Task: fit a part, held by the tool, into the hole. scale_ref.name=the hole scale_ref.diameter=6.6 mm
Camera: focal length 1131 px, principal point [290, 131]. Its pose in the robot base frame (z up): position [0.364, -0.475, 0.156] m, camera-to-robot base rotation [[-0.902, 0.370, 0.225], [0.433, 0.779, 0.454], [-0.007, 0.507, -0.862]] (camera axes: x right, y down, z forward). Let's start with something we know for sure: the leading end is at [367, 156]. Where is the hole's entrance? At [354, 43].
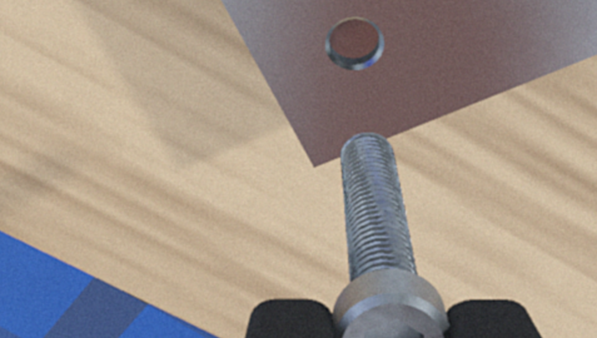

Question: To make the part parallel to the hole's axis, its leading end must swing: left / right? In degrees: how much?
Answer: Right, 0.8 degrees
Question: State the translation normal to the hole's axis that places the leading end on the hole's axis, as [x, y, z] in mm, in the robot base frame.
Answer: [0.2, -0.2, 0.0]
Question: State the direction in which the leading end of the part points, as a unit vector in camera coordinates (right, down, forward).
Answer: [0.01, -0.39, 0.92]
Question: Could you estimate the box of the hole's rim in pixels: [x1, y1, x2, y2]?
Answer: [329, 20, 380, 66]
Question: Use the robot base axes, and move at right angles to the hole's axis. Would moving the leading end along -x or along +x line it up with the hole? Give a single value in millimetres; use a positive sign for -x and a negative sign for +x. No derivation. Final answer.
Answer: 0
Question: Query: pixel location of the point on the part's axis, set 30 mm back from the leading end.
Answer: [387, 305]
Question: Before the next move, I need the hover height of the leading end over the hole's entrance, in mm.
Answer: 27 mm
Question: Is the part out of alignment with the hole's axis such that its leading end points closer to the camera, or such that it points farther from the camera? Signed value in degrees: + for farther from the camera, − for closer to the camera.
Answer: 7.2
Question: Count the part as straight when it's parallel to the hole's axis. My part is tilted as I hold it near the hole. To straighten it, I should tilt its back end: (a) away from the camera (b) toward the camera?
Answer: a
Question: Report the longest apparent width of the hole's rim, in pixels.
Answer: 51 px
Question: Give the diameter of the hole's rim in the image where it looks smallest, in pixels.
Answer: 46 px
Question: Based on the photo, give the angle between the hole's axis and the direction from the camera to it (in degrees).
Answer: 26.2 degrees
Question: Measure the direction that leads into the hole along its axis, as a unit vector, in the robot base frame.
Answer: [0.00, 0.00, -1.00]
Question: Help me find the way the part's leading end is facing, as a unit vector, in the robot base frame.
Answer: [0.05, 0.11, -0.99]
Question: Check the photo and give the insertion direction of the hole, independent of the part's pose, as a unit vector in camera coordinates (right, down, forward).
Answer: [0.01, -0.51, 0.86]
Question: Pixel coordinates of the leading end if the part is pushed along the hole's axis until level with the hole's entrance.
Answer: [356, 44]
